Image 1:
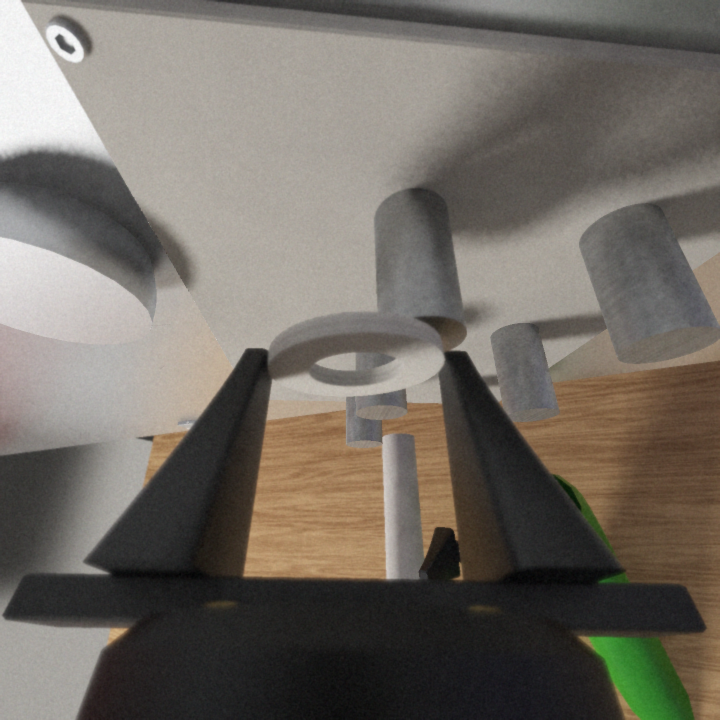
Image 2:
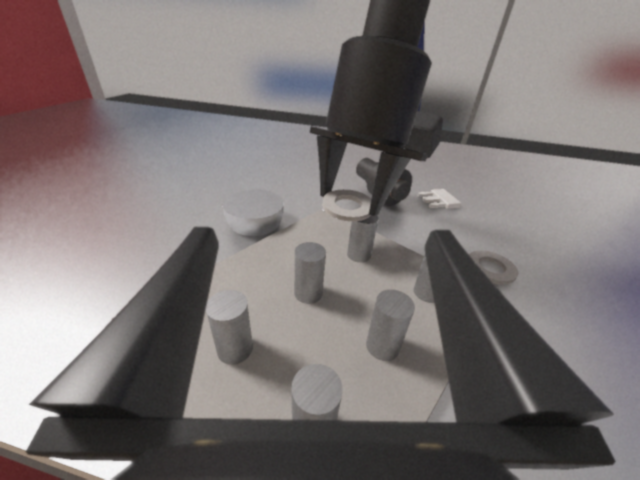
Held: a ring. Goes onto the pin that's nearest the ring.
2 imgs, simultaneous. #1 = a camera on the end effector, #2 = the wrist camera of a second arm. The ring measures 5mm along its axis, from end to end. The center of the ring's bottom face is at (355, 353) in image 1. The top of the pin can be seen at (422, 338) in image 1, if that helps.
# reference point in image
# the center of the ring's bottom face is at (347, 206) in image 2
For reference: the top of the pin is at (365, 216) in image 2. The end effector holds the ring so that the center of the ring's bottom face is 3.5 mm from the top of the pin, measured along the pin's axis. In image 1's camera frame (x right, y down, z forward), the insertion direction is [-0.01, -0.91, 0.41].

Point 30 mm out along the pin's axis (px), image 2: (370, 184)
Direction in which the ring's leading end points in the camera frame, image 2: [-0.07, 0.77, 0.63]
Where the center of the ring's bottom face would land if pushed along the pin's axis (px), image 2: (347, 210)
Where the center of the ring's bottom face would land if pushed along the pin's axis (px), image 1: (355, 342)

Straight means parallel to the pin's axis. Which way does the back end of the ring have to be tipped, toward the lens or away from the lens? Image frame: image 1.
Toward the lens

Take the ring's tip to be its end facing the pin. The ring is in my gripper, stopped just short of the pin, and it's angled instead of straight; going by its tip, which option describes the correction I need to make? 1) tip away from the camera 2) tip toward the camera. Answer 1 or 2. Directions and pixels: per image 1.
1

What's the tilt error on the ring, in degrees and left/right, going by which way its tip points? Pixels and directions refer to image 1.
2° left

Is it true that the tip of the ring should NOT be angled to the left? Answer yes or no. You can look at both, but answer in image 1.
yes

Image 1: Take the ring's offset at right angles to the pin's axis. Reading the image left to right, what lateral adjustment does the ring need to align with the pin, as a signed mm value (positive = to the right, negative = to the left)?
+17.6 mm

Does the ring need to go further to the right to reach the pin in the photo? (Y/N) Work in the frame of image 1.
Y

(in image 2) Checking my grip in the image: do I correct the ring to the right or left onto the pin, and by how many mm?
Right, 16.3 mm

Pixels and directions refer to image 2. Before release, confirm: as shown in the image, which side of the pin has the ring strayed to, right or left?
Left
